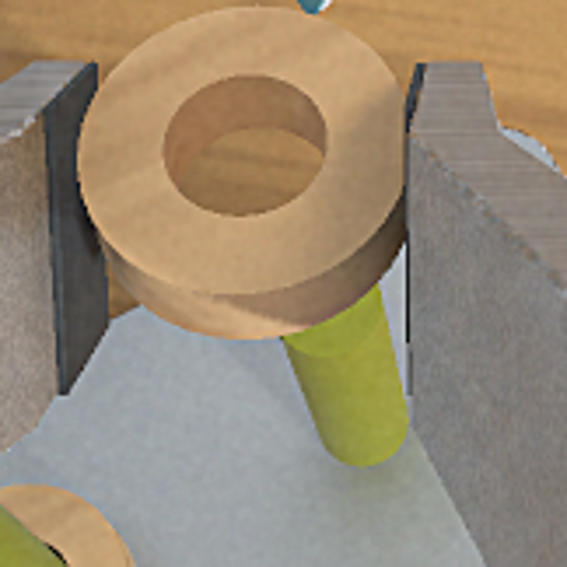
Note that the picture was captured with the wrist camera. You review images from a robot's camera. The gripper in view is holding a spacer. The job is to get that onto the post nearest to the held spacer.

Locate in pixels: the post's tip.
(326, 303)
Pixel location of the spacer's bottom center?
(256, 195)
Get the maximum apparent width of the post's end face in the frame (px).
111 px
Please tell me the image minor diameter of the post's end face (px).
104 px
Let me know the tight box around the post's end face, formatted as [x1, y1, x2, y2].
[272, 251, 381, 356]
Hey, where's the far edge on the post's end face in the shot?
(310, 254)
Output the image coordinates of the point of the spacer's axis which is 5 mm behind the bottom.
(250, 164)
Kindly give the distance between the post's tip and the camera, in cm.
22.5 cm
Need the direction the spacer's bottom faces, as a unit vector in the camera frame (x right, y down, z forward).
[-0.01, 0.54, 0.84]
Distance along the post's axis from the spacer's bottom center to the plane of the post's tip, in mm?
54.9 mm
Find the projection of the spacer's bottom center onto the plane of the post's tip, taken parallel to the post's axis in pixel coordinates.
(321, 379)
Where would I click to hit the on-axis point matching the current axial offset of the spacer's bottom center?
(264, 100)
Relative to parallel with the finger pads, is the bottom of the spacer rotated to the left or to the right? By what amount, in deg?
left, 1°
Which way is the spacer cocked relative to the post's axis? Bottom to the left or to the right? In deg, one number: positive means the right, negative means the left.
-3
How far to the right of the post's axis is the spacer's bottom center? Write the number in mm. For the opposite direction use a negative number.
-3.1
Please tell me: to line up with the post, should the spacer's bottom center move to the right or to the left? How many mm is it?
right, 3.1 mm
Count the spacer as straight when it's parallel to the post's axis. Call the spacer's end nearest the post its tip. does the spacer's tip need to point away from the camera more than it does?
yes
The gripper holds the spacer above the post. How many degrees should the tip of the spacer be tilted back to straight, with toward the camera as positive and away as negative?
-7°
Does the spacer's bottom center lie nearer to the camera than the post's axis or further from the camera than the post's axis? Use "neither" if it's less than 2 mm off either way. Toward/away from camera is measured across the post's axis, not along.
nearer
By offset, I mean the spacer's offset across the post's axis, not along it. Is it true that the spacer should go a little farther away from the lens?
Yes
